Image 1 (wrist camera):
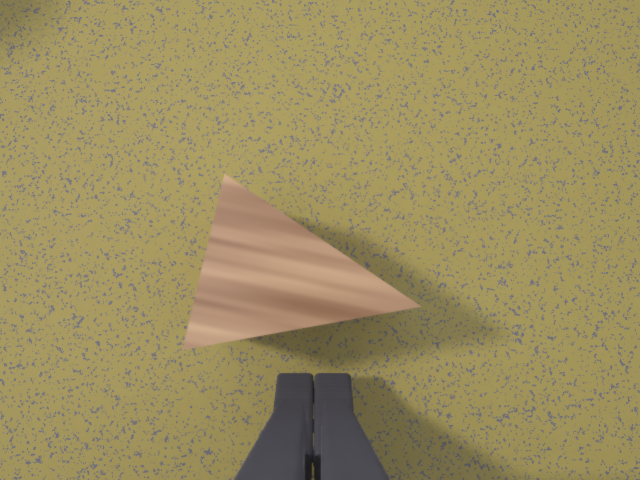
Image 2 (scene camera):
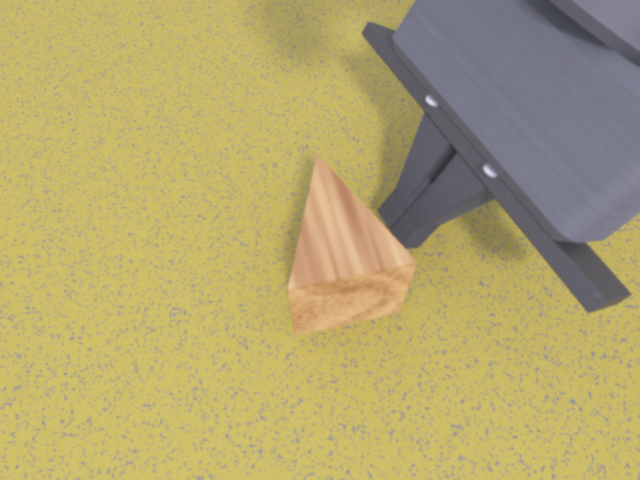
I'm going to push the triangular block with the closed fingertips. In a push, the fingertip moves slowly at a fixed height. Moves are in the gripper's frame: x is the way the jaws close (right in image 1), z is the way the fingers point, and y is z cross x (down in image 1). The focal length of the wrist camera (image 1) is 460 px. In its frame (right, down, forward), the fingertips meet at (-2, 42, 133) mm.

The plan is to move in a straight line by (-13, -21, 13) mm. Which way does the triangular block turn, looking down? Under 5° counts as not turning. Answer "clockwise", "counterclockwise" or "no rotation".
clockwise
